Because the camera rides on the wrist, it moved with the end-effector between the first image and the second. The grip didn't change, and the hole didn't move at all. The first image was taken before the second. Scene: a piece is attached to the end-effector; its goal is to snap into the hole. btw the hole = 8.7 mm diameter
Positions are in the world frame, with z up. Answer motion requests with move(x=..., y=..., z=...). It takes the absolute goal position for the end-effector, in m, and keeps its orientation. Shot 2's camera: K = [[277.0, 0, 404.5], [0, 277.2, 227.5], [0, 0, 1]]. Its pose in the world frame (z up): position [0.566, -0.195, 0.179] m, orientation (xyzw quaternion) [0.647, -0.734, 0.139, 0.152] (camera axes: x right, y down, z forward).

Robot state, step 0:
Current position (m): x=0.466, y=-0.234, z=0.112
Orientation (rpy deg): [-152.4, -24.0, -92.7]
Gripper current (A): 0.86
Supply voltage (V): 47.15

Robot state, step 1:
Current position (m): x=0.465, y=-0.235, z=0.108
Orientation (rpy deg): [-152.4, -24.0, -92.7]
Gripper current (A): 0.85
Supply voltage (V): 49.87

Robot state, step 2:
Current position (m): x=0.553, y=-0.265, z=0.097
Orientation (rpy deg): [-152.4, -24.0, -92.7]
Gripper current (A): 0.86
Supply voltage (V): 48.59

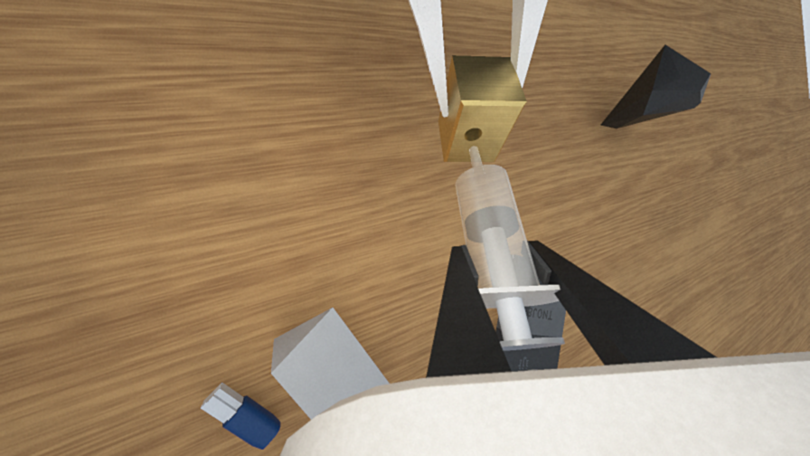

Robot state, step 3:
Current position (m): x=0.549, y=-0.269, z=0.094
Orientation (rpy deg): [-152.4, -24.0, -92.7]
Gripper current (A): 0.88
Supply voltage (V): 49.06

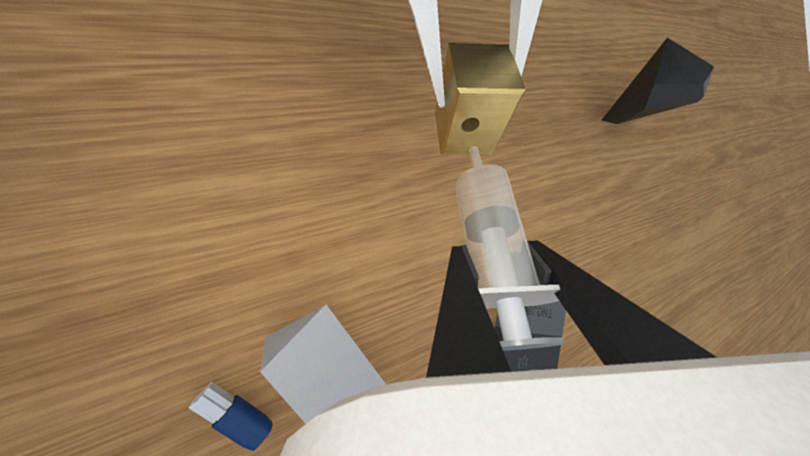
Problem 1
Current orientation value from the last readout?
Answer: [-152.4, -24.0, -92.7]
